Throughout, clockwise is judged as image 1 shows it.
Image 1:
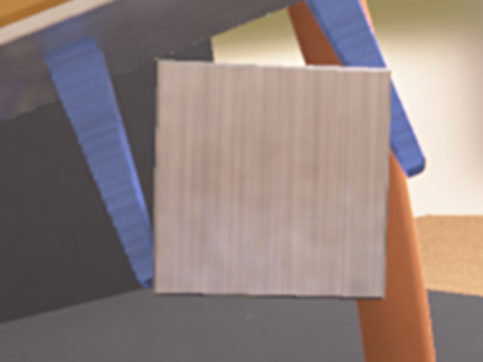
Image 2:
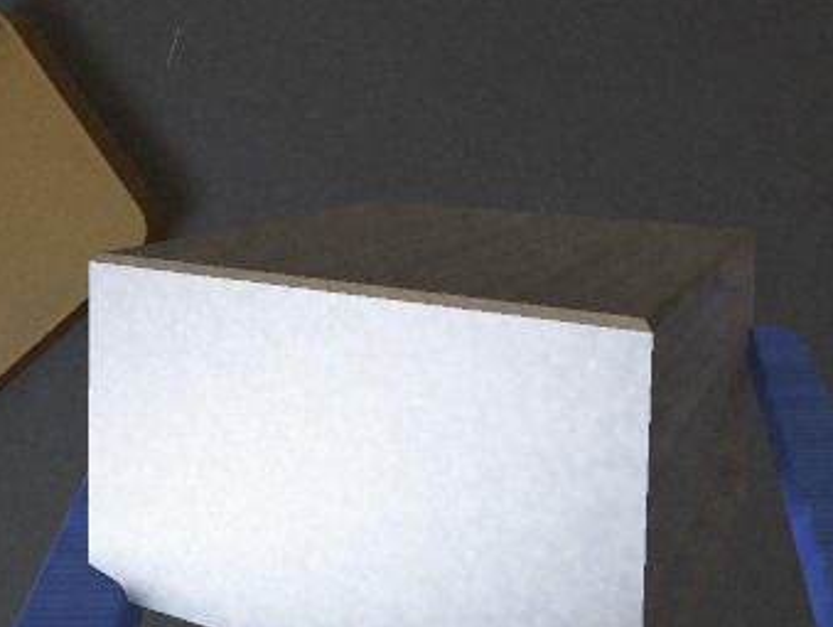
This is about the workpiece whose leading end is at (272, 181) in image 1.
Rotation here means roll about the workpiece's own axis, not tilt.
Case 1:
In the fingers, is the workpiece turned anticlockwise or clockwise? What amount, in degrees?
Clockwise, 24°
